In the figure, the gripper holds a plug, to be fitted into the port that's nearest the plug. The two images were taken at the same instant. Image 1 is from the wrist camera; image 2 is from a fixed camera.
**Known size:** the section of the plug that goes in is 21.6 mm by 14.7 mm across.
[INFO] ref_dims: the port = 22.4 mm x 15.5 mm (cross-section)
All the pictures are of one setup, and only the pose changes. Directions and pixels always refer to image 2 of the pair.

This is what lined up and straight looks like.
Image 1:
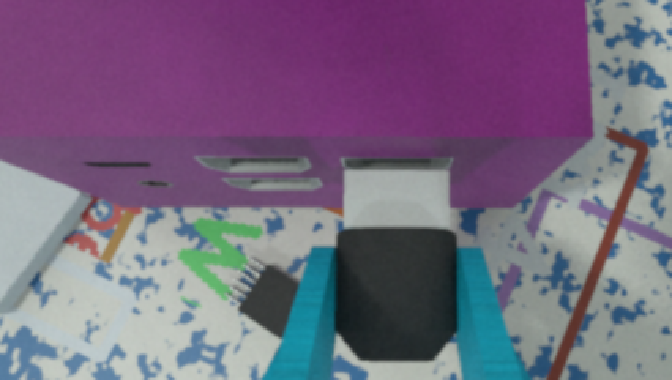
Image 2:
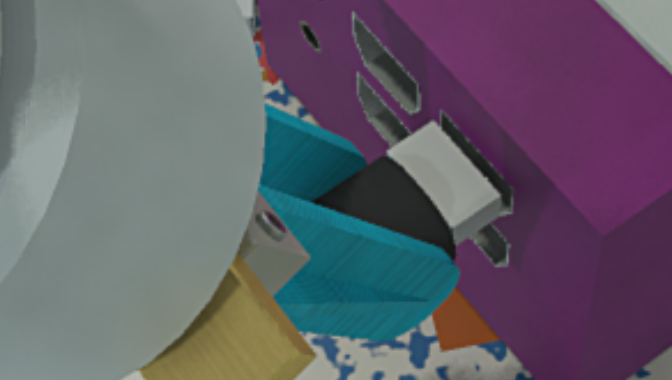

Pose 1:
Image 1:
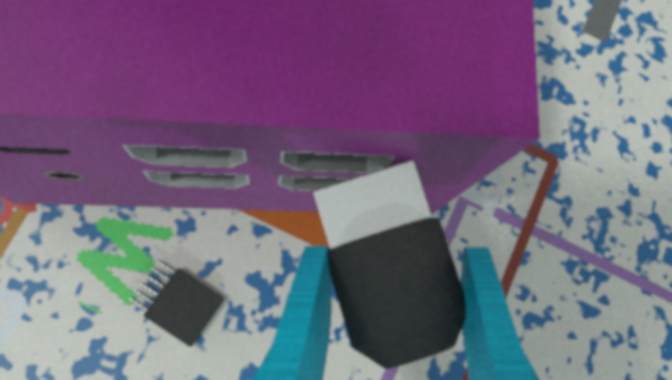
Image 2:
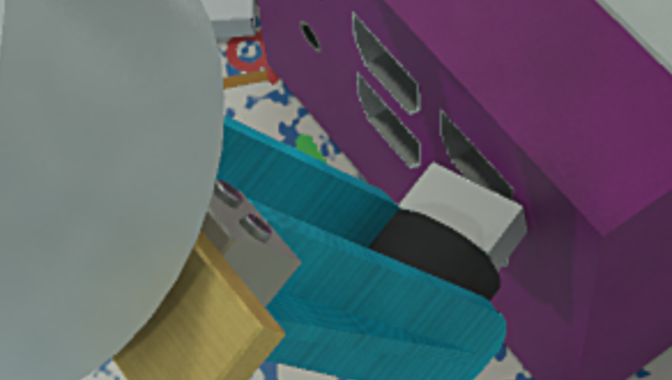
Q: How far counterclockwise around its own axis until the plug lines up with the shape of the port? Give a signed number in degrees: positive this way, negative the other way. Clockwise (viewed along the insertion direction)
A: -10
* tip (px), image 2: x=482, y=203
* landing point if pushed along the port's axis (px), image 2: x=495, y=194
